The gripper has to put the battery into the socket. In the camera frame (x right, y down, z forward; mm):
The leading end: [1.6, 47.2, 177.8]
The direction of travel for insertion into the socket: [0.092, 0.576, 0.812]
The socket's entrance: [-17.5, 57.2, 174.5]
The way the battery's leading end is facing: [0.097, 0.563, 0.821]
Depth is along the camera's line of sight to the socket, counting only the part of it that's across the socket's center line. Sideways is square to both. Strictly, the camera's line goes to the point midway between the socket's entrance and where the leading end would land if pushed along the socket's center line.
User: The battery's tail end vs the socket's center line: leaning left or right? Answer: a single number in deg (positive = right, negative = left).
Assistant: -1
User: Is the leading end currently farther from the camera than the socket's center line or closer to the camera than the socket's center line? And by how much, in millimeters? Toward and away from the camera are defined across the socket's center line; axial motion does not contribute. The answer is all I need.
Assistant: 2 mm farther
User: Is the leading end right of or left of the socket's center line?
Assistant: right
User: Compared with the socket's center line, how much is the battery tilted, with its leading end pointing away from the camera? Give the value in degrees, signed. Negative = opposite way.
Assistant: 1
